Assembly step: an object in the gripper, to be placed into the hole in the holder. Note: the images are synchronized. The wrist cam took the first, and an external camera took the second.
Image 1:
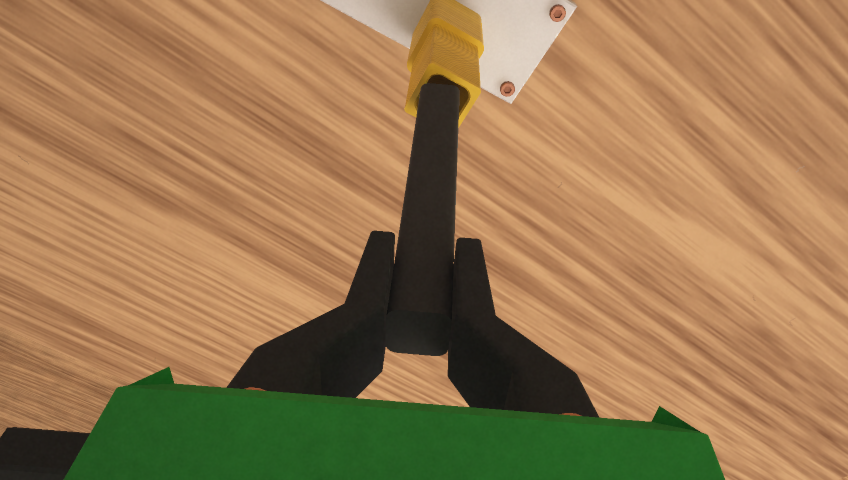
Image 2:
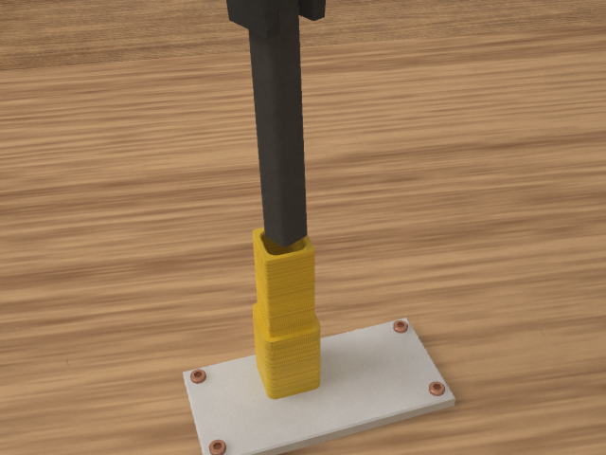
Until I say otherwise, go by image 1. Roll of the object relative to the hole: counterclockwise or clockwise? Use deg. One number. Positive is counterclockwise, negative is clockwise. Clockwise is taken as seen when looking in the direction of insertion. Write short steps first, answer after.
Across its leading end, its midline runs from x=419, y=100 to x=458, y=103
Matched to the hole, that would run from x=421, y=93 to x=456, y=111
So it's rolled about 25° counterclockwise
Answer: 25
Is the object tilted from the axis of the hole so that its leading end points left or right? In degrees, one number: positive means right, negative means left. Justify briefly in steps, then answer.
Leading end at x=439, y=102
50 mm back along its center line: x=430, y=199
If it were straight, that would be at x=432, y=192
The difference has a component of 2.1 px left
At about 4.27 px/mm, that's 2.1 / 4.27 = 0.5 mm
Its tail end leans asin(0.5 / 50) = 1° that way, so its leading end points right
Answer: 1
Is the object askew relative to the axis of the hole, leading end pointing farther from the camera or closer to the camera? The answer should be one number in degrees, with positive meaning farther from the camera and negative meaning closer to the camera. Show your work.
If it were straight, the object would be seen about 24° from end-on
It's seen about 27° from end-on
Its tail end leans 27 - 24 = 3° farther from the camera, so its leading end points closer to the camera
Answer: -3
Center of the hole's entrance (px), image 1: x=442, y=100
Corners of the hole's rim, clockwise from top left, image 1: x=433, y=71, x=472, y=92, x=450, y=127, x=412, y=108
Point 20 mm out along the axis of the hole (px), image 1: x=440, y=130
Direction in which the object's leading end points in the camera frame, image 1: [0.06, -0.64, 0.77]
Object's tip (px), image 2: x=286, y=233
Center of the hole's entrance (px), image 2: x=283, y=240
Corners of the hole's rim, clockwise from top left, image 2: x=259, y=232, x=295, y=224, x=307, y=247, x=269, y=255
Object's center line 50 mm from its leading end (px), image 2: x=278, y=100
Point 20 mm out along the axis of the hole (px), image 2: x=281, y=192
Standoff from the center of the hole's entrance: 2.5 mm
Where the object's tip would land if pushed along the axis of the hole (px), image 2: x=286, y=239
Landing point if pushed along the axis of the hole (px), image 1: x=439, y=98
